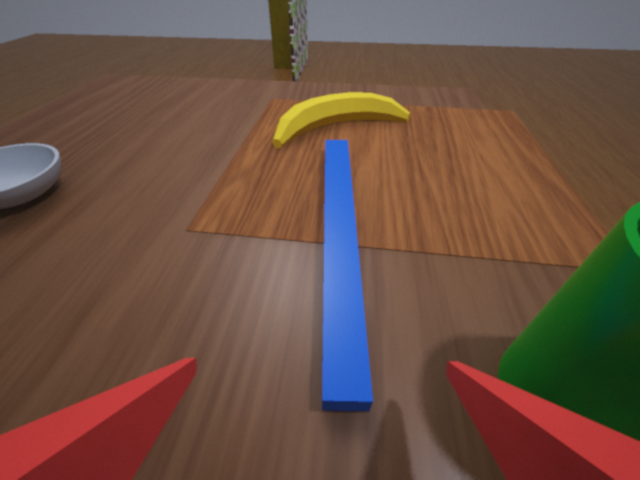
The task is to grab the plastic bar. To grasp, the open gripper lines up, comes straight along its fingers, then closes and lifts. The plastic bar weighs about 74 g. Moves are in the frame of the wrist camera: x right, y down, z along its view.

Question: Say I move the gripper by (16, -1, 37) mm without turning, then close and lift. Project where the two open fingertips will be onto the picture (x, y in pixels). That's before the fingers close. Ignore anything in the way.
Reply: (252, 335) and (447, 337)

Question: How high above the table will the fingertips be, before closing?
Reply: 14 mm

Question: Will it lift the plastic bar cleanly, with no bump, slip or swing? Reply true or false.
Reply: true
